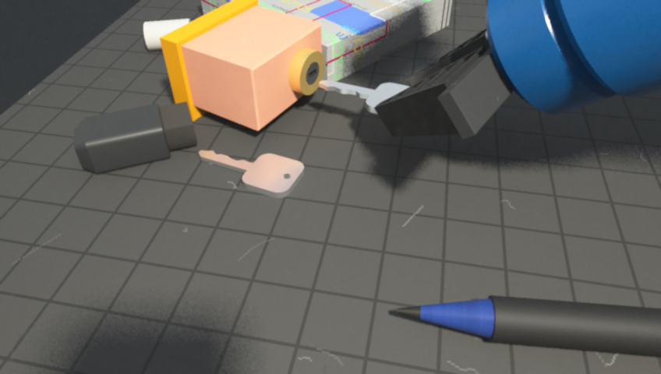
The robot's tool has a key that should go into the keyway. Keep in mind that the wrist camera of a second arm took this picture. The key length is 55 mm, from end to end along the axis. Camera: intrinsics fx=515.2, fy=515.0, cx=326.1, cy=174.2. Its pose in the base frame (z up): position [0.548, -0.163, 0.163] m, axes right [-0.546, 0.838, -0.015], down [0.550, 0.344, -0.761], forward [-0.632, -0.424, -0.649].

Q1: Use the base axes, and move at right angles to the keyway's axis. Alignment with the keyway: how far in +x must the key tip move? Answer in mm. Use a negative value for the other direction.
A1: -4.7
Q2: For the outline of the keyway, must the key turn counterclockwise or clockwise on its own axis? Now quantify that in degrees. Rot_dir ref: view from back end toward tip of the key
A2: Hard to tell from this view: somewhere between 11° clockwise and 26° counterclockwise. I'd look again from closer, or from another side.
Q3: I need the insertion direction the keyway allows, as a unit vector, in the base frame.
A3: [0.00, -1.00, 0.00]
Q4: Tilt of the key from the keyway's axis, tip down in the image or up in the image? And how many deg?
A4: Down, 5°
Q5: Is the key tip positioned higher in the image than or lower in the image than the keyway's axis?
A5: Lower
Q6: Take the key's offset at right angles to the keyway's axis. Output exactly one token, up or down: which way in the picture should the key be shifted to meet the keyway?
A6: up
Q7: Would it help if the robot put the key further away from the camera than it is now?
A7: Yes
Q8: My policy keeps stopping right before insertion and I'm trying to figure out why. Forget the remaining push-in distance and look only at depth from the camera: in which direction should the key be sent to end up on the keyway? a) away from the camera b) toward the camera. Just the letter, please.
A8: a
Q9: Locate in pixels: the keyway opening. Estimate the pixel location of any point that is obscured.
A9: [312, 73]
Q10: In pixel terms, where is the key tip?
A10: [319, 83]
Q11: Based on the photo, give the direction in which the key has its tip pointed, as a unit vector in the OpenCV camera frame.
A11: [-0.87, -0.26, 0.41]
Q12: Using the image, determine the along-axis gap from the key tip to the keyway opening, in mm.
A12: 7.8 mm
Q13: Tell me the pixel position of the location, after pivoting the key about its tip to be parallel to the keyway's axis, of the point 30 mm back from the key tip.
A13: [370, 100]
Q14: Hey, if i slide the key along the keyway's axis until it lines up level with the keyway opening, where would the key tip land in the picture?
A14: [307, 79]
